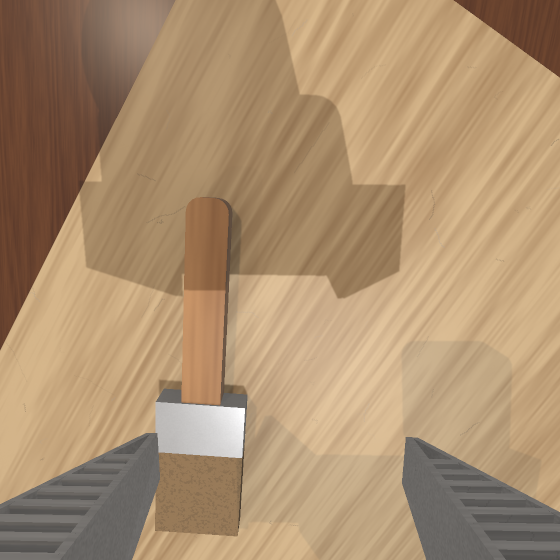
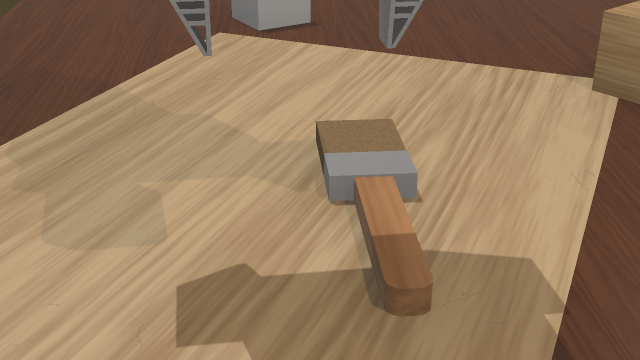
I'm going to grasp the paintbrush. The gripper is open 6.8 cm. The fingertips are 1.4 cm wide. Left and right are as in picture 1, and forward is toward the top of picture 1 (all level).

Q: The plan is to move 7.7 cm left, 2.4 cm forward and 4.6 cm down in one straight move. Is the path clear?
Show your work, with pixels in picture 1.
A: Path of the gripper's tip: (280, 458) to (77, 323)
Height above the table: 8.2 cm to 3.7 cm
Nothing is in the way.
Answer: Yes.
